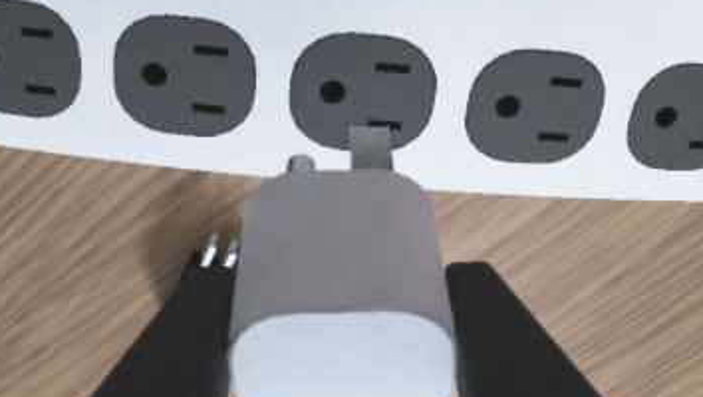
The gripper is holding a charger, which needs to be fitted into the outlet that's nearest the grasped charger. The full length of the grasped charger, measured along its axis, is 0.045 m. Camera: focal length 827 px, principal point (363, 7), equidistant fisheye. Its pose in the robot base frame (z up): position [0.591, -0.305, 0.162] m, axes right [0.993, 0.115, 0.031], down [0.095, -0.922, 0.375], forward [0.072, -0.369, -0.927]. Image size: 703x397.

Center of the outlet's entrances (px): (362, 94)
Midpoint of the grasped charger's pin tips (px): (337, 163)
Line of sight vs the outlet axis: 28°
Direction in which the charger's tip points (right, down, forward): [-0.04, -0.41, 0.91]
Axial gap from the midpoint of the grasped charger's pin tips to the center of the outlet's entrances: 29 mm
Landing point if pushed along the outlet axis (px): (336, 83)
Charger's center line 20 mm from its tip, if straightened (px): (338, 238)

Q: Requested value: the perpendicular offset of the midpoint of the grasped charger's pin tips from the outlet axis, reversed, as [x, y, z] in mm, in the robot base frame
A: [5.2, -2.0, 0.0]

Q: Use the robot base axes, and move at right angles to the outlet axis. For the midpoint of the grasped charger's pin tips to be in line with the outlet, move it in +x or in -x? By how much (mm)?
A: 5 mm +x

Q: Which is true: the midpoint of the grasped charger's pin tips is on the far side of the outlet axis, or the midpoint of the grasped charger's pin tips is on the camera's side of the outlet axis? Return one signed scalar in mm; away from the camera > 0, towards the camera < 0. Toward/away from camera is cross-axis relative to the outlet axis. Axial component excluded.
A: -3

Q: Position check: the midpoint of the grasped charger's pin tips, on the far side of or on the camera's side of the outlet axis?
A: Camera's side

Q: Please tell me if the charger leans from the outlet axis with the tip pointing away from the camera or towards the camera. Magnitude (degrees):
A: 2° towards

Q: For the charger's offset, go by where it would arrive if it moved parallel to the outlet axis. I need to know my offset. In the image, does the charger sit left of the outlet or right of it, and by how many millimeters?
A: Left of it, 5 mm

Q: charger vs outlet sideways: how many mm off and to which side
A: 5 mm, left

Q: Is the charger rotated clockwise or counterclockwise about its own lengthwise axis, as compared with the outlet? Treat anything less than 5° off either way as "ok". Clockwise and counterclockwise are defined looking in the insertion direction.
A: Counterclockwise

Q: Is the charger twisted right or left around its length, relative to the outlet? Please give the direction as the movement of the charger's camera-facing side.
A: Left

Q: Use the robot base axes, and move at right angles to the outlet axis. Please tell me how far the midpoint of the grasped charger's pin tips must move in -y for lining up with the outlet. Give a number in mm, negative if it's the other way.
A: +2

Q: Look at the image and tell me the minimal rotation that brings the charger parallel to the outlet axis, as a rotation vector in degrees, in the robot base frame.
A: [-2, -1, 0]

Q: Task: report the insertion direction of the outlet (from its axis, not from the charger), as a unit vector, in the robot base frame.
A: [0.00, 0.00, -1.00]
